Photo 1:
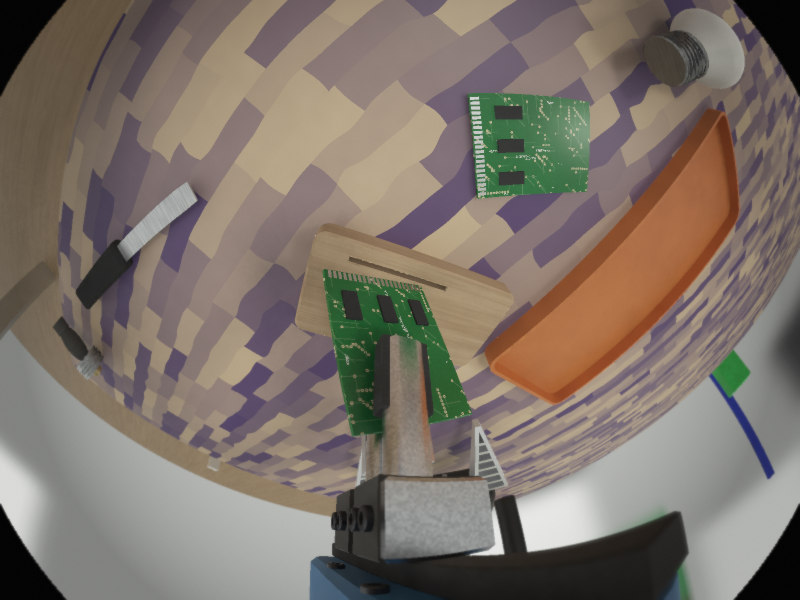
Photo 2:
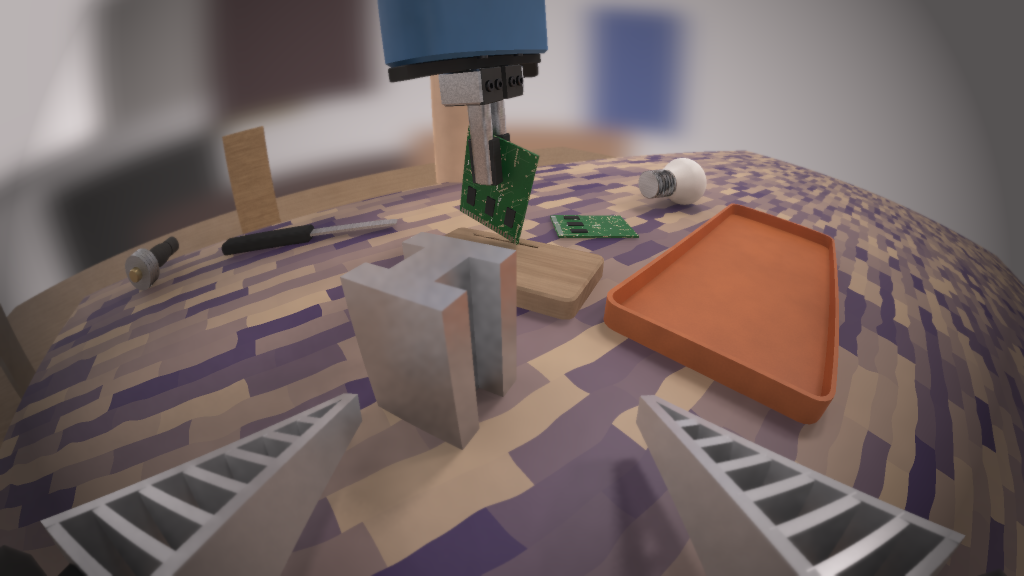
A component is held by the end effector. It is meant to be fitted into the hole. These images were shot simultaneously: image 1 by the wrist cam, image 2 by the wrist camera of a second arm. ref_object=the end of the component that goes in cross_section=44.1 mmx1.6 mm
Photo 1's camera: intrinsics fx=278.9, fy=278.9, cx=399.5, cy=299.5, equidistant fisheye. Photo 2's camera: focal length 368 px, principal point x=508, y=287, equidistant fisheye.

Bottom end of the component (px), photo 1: x=375, y=278
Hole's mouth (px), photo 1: x=399, y=274
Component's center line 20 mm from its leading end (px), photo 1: x=388, y=320
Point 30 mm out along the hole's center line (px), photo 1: x=405, y=320
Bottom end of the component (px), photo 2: x=488, y=226
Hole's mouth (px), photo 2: x=503, y=240
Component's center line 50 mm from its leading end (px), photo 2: x=499, y=153
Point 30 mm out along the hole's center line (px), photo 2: x=502, y=191
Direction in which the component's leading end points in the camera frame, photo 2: [-0.16, 0.66, 0.74]
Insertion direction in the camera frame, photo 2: [0.01, 0.87, 0.50]
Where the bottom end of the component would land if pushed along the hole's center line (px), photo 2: x=488, y=237
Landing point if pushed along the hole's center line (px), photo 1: x=375, y=269

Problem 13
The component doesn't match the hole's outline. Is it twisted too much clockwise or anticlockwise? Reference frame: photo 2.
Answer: clockwise

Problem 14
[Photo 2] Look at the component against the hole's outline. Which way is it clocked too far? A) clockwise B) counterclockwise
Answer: A

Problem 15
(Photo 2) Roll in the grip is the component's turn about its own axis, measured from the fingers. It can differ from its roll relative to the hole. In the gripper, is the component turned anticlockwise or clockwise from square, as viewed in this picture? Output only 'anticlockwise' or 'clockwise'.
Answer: clockwise

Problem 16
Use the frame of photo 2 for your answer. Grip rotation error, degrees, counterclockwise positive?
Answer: -5.7°

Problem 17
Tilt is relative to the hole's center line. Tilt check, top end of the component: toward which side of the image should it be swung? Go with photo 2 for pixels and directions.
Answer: Left

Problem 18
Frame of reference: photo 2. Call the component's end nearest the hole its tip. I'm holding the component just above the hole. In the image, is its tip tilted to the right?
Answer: No

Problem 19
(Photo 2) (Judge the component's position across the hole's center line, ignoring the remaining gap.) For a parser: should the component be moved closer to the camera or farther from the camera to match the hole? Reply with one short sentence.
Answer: It should be moved closer to the camera.

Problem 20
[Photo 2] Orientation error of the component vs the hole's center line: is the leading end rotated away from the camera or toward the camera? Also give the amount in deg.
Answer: Away, 19.2 deg

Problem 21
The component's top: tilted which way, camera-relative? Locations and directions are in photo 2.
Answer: Toward the camera.
